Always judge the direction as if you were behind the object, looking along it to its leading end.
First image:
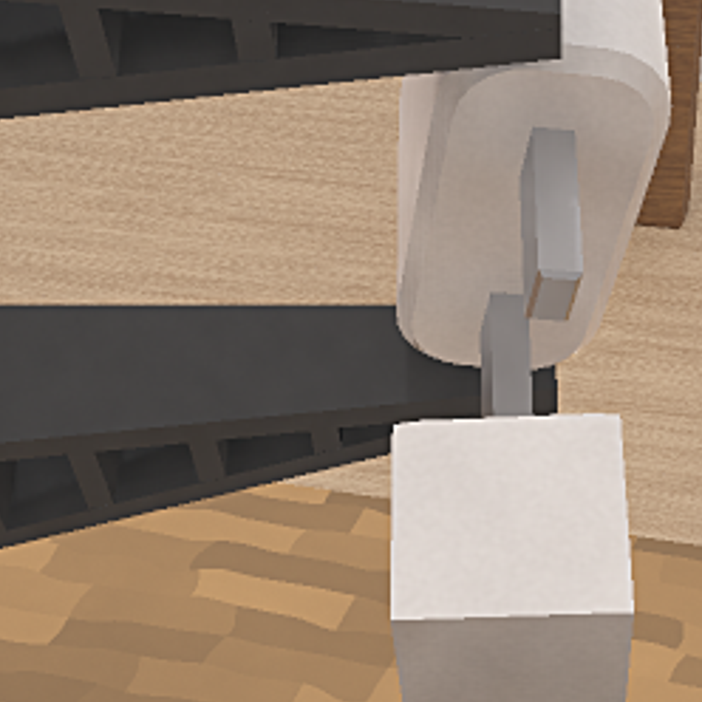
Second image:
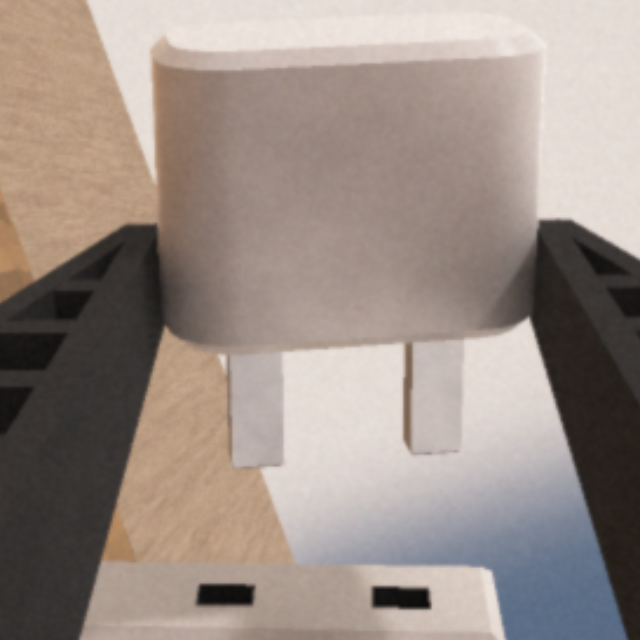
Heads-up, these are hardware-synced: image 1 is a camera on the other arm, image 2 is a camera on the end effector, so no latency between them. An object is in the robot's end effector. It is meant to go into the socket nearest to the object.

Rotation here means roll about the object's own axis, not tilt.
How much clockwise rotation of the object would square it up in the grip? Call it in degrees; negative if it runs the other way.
12
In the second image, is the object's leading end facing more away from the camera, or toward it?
away
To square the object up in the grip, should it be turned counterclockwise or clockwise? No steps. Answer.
clockwise
